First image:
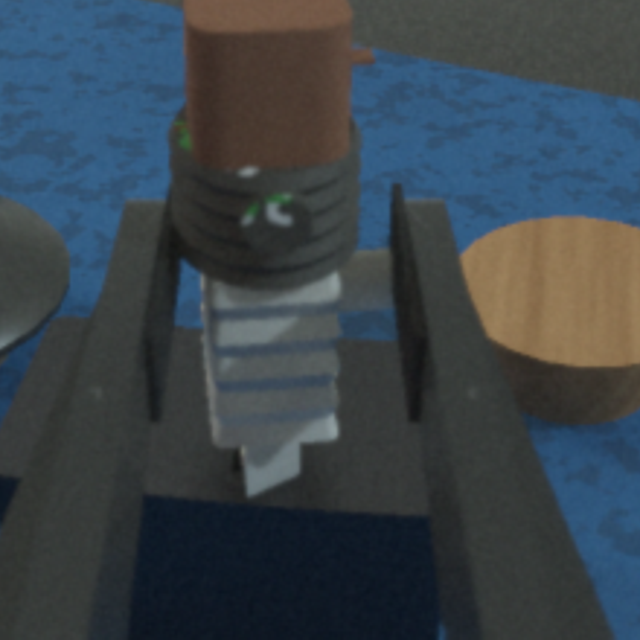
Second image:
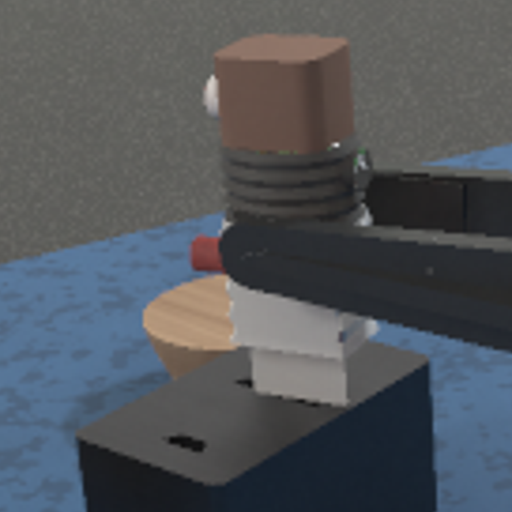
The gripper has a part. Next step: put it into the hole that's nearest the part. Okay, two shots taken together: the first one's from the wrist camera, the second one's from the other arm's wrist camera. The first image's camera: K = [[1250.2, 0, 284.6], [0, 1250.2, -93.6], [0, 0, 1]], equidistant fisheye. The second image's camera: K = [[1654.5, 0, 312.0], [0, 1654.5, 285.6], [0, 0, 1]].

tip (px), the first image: (267, 447)
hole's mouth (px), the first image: (270, 424)
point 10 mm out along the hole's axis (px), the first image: (270, 364)
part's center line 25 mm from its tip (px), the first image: (265, 288)
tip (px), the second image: (309, 391)
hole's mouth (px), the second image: (287, 386)
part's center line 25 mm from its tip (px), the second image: (298, 258)
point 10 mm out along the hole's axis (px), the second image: (283, 334)
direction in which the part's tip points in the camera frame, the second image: [0.07, 0.93, 0.37]
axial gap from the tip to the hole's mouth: 0.2 mm
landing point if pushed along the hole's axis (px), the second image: (309, 392)
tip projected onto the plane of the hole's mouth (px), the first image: (267, 448)
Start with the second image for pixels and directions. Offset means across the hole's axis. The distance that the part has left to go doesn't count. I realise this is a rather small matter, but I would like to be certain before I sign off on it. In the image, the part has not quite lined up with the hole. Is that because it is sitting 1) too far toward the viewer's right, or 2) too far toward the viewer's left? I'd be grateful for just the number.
1
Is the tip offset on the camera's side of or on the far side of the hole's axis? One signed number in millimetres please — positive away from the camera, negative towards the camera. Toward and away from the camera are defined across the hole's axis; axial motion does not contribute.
-3.1
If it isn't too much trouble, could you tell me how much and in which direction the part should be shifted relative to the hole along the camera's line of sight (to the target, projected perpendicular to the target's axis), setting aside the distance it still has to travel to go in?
3.1 mm away from the camera
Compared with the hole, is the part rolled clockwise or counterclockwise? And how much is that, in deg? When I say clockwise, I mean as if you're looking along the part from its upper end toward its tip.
13.4 degrees counterclockwise
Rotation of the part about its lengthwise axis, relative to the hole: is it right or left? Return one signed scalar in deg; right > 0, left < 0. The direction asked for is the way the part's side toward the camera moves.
13.4
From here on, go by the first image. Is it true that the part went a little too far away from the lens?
No
